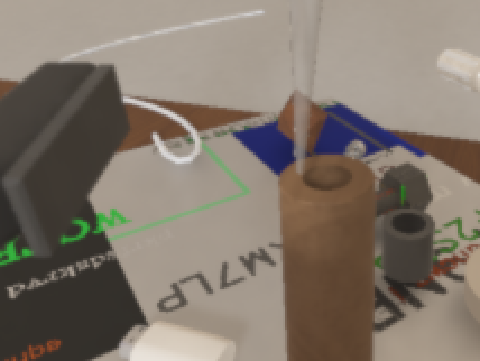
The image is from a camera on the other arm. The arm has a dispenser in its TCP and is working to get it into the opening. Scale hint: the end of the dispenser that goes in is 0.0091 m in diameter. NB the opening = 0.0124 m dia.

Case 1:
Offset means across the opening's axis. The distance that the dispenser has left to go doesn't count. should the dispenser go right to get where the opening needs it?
yes

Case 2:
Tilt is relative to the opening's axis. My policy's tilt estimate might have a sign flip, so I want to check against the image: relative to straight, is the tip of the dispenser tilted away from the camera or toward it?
The tip is tilted toward the camera.

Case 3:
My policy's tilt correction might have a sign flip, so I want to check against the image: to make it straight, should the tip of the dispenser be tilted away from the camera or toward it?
The tip should be tilted away from the camera.

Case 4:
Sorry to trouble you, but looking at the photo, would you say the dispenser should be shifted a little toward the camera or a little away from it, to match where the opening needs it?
away

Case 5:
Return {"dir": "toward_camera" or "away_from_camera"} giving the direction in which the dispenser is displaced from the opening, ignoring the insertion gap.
{"dir": "toward_camera"}

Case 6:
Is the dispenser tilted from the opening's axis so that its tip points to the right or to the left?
left

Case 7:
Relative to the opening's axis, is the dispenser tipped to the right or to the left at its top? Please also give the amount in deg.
3° right

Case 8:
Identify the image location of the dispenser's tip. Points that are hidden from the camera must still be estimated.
(300, 171)

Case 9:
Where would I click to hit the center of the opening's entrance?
(327, 176)

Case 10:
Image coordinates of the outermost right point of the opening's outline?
(352, 175)

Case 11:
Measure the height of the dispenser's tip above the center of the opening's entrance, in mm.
4

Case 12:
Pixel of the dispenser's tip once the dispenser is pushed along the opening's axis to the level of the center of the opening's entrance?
(300, 188)

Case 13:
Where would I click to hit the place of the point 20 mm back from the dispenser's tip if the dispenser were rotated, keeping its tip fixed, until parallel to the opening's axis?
(297, 93)
